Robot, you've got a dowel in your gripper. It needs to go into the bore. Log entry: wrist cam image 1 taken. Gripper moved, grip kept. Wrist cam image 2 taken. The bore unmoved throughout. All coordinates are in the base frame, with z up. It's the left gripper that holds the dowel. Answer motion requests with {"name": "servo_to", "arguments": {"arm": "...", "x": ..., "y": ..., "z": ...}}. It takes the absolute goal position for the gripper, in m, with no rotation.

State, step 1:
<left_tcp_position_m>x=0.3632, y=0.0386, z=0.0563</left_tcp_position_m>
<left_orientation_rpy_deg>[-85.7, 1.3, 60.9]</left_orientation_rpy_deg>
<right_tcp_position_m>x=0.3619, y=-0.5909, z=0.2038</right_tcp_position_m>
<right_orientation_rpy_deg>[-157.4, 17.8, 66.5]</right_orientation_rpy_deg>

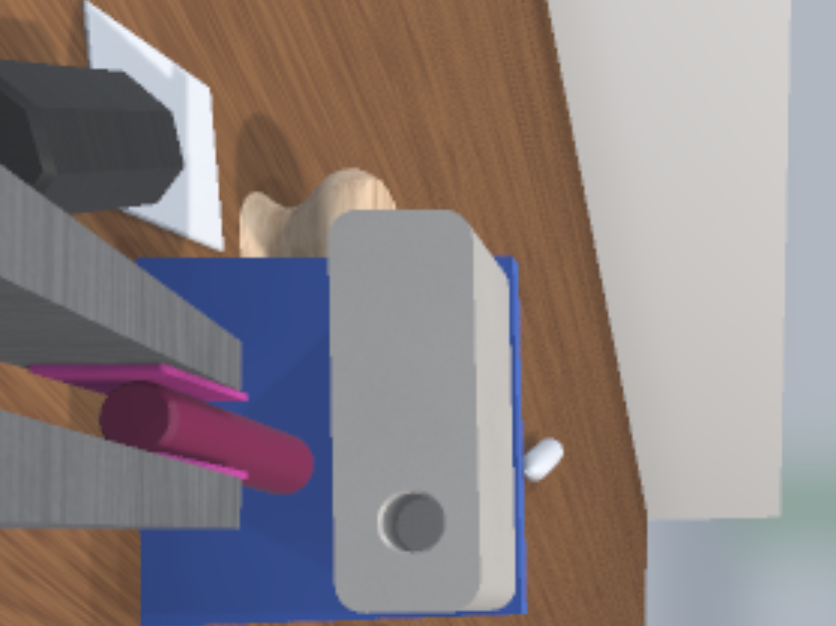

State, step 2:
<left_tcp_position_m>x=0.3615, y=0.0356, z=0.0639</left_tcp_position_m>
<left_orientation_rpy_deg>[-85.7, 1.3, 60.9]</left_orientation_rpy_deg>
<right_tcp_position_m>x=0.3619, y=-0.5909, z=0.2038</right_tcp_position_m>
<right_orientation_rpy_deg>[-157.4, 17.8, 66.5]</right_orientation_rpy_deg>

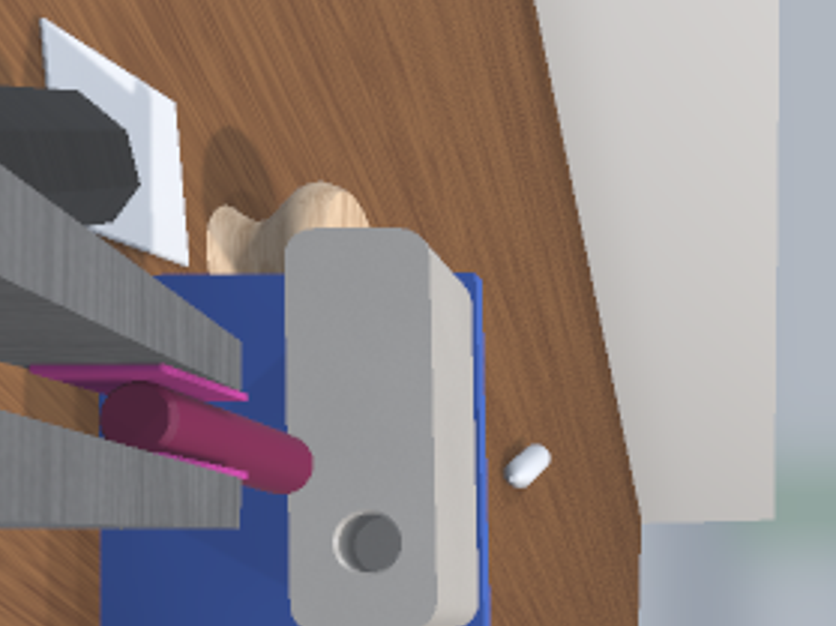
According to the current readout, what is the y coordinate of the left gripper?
0.0356 m

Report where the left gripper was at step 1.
x=0.3632, y=0.0386, z=0.0563

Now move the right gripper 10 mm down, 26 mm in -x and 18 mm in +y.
{"name": "servo_to", "arguments": {"arm": "right", "x": 0.3359, "y": -0.5729, "z": 0.1938}}
